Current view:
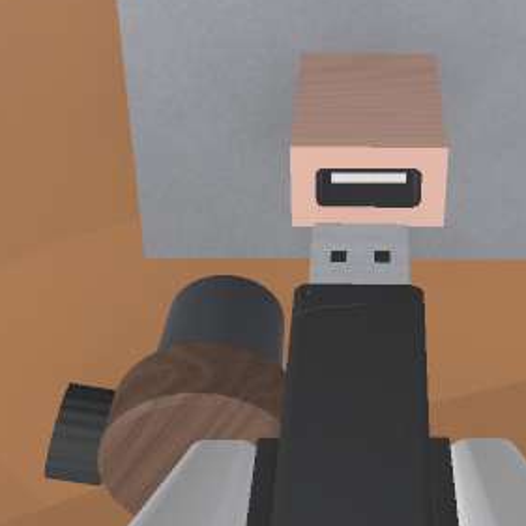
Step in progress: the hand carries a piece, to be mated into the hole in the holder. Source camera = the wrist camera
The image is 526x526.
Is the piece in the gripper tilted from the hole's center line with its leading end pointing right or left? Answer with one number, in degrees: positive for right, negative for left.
1

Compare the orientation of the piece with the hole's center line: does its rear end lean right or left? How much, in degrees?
left, 1°

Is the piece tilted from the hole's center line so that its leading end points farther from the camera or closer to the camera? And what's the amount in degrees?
closer, 8°

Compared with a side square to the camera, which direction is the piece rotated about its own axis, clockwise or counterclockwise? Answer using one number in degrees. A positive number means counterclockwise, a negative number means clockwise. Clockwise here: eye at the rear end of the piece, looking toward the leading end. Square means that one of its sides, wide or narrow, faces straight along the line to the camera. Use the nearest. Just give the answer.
1

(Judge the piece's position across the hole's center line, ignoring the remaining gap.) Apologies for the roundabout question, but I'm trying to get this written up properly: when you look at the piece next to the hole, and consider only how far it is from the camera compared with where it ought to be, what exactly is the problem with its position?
It's too far from the camera

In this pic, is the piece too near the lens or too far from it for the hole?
Too far

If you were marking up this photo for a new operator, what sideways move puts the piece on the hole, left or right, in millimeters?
Right, 0.9 mm

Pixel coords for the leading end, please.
(361, 234)

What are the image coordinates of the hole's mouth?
(368, 187)

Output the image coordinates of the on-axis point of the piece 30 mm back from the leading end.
(354, 453)

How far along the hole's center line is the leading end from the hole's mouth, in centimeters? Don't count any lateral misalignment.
0.33 cm

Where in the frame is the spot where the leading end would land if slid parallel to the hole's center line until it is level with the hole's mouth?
(361, 218)
